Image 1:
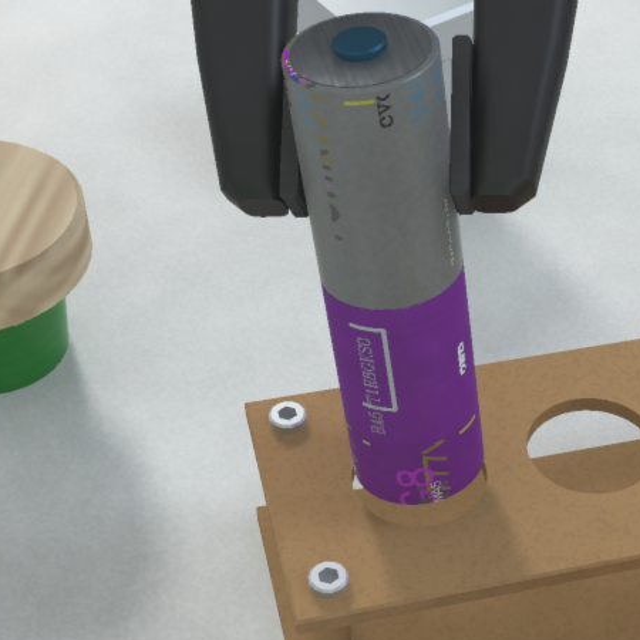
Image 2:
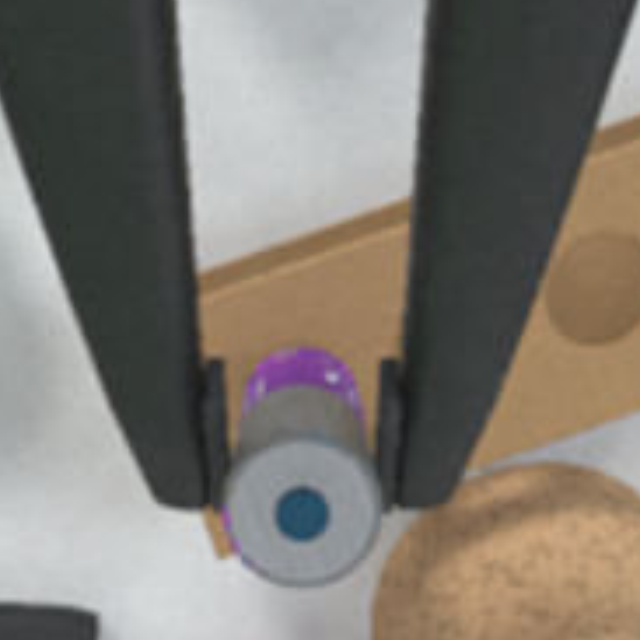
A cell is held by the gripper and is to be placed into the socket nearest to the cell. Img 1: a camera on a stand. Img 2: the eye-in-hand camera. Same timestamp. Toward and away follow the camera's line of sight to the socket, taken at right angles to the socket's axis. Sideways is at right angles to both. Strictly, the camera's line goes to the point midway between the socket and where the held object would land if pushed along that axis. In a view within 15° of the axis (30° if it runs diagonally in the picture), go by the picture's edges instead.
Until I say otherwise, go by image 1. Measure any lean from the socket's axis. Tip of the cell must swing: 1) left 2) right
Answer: 1
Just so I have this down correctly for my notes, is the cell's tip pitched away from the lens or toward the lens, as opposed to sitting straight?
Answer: Toward
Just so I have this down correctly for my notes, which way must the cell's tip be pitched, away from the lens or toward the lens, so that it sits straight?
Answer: Away
